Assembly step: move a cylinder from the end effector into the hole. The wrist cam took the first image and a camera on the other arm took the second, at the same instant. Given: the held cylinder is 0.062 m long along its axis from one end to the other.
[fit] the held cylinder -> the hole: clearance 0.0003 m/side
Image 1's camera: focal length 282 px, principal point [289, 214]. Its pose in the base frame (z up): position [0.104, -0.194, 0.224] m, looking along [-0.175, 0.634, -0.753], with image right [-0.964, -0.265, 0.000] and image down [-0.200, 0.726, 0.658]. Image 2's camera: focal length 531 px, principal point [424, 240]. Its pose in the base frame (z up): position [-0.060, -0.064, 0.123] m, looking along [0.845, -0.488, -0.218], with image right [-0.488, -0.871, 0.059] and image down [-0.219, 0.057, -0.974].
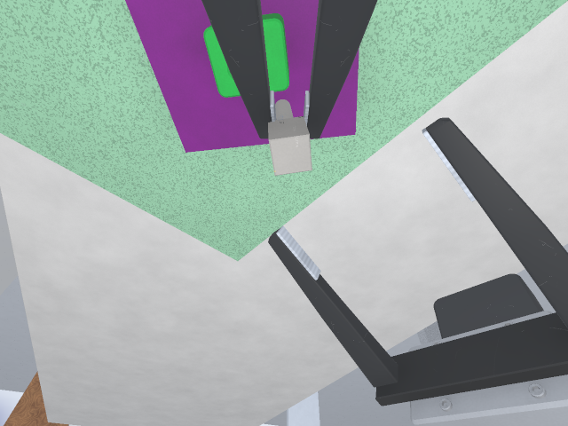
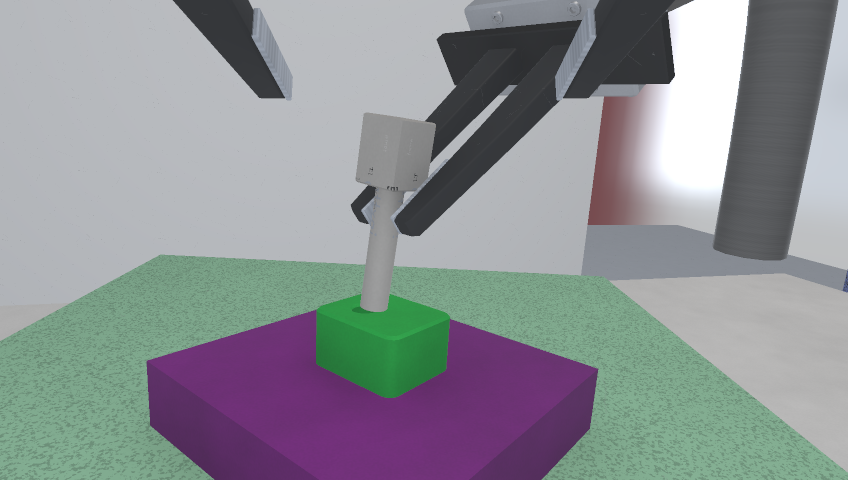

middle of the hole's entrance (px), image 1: [237, 70]
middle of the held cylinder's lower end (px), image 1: [282, 107]
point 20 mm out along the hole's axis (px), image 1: [232, 80]
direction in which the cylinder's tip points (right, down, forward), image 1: [-0.08, -0.61, 0.79]
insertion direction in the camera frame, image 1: [0.00, -0.66, 0.75]
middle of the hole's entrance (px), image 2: [364, 308]
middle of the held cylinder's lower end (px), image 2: [373, 306]
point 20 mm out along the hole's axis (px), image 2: [366, 258]
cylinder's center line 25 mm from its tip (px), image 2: [384, 234]
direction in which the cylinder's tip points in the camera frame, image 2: [-0.15, 0.96, 0.23]
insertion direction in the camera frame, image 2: [-0.06, 0.97, 0.22]
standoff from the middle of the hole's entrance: 11.7 mm
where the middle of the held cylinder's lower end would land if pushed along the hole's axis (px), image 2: [372, 339]
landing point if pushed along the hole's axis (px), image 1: [283, 100]
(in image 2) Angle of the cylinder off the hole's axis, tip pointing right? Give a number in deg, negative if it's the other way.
-5
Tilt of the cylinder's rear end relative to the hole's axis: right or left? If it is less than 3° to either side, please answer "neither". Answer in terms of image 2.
right
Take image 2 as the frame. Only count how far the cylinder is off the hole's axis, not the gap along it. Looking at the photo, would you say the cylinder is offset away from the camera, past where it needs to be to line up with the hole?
No
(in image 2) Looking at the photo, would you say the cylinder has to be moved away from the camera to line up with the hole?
Yes
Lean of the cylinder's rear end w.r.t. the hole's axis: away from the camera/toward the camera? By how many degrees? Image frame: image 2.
toward, 1°
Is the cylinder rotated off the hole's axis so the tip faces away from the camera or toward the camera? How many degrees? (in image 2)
away, 1°
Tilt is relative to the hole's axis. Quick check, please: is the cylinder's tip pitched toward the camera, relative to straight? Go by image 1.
No
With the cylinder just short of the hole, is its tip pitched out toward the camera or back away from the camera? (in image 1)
Back away from the camera
